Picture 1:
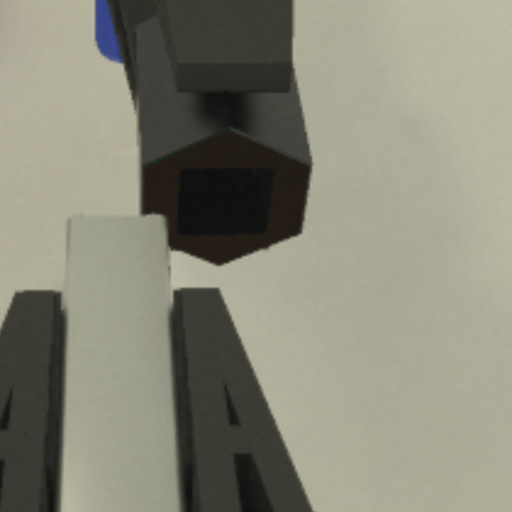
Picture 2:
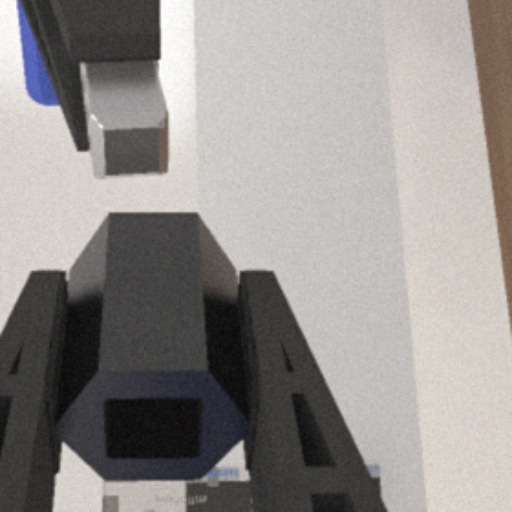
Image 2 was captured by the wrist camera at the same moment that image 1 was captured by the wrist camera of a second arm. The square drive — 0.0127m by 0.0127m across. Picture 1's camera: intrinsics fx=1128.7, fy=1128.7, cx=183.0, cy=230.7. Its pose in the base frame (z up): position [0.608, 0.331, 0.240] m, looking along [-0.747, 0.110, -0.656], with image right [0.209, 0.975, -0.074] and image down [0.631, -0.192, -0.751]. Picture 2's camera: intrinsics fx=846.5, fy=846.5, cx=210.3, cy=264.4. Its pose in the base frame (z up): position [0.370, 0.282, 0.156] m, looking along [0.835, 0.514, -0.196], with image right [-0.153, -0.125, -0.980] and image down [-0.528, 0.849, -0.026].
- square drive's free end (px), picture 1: (117, 244)
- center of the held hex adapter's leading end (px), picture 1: (224, 202)
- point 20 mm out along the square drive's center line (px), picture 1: (116, 157)
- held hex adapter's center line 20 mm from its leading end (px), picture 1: (214, 111)
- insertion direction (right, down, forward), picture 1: [0.05, 0.62, -0.78]
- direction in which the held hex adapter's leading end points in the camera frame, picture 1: [0.05, 0.71, -0.70]
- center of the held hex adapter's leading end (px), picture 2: (153, 268)
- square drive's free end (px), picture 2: (131, 151)
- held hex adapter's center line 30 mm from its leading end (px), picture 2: (153, 412)
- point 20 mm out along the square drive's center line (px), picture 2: (146, 228)
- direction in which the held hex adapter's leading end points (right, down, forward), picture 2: [-0.05, -0.66, 0.75]
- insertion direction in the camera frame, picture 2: [-0.17, -0.65, 0.74]
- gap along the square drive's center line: 12 mm
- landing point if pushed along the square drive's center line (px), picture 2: (145, 224)
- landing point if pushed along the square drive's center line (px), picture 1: (231, 255)

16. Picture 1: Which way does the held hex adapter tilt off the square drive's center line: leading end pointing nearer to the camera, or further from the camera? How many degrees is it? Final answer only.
further, 7°

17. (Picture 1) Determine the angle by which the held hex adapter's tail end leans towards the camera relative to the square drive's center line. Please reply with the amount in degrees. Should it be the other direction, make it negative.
7

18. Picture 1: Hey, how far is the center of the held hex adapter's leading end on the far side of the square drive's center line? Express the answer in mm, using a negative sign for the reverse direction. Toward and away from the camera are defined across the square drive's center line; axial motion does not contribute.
3

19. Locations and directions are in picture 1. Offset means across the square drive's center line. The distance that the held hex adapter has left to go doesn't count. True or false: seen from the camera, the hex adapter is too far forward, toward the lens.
False

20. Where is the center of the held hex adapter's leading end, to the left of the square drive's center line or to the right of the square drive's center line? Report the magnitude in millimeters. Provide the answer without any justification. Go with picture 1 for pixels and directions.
right, 15 mm

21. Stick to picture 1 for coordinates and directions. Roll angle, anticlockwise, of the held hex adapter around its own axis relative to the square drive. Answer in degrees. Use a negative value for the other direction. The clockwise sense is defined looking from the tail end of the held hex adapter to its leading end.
0
